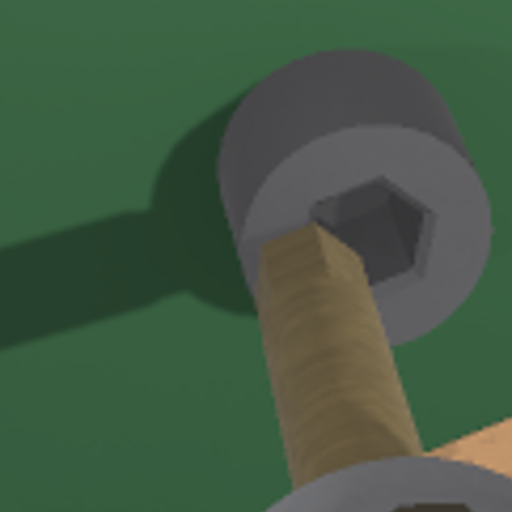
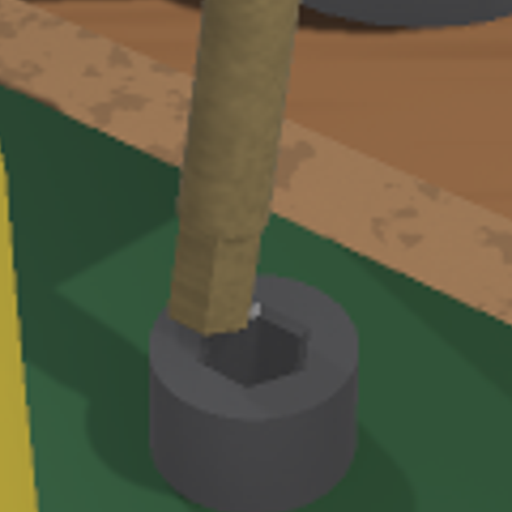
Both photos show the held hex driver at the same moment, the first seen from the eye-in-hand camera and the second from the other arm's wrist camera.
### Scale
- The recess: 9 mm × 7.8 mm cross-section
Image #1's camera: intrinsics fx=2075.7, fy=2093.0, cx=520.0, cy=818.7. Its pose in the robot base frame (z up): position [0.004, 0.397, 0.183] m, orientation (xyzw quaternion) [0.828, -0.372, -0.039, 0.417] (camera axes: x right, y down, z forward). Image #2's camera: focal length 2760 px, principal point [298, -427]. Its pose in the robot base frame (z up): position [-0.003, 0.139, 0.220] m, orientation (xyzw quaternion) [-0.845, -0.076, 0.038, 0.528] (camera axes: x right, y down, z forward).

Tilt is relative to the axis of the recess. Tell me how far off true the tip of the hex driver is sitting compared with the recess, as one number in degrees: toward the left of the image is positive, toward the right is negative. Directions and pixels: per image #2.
7°

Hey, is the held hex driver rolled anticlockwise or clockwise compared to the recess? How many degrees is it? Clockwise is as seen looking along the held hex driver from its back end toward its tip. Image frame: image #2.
0°

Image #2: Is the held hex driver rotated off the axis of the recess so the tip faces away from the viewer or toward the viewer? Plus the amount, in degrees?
toward, 9°

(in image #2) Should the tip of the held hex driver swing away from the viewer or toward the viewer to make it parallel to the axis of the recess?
away

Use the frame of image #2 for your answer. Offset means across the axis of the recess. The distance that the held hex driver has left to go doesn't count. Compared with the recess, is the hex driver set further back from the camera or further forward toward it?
Further back

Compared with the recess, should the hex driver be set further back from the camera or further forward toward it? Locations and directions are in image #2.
Further forward

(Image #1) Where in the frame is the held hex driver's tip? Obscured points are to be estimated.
[306, 275]

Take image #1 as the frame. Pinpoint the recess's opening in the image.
[368, 243]

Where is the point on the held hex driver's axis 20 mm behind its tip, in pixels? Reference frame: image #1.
[338, 397]

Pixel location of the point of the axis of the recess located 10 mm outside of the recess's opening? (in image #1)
[397, 323]

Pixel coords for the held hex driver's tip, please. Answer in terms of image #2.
[209, 314]

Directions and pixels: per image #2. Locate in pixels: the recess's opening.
[253, 344]

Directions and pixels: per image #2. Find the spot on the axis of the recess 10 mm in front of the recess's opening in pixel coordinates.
[254, 253]

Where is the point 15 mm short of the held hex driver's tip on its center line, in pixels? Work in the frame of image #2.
[229, 161]

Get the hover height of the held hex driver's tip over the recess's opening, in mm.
0.7 mm

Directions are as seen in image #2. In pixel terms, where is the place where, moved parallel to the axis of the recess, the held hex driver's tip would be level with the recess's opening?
[209, 321]

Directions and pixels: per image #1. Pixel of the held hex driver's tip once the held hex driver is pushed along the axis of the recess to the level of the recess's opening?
[304, 269]

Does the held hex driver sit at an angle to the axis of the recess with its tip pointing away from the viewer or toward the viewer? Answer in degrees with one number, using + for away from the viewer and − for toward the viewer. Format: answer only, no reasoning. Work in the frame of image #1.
11

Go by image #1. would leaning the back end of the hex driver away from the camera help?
yes
